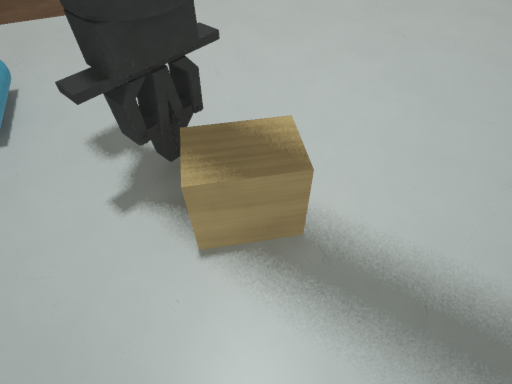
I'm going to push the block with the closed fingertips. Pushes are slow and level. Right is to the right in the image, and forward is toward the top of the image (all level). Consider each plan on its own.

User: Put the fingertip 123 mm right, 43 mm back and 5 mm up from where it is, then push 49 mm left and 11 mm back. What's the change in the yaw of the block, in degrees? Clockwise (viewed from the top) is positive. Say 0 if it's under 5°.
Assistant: 34

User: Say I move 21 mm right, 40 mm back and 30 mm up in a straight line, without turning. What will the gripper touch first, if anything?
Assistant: The block

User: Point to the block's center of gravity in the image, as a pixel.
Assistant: (244, 183)

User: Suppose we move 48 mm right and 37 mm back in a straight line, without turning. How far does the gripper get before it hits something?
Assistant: About 22 mm

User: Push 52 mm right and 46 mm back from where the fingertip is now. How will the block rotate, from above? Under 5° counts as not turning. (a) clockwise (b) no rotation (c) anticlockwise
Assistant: c

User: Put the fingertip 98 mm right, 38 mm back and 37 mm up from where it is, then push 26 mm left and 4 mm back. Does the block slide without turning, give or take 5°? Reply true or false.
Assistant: true

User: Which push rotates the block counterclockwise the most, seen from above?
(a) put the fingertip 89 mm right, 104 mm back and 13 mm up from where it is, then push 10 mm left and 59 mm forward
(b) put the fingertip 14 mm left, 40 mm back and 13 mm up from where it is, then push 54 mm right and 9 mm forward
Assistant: (a)
